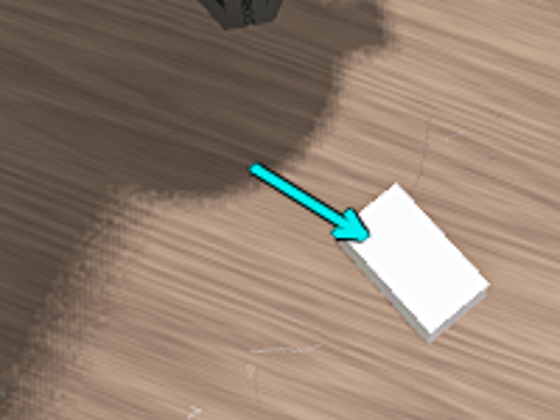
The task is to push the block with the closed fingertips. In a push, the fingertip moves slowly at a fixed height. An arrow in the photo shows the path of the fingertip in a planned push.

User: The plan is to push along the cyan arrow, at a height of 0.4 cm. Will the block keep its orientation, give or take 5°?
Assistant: Yes.
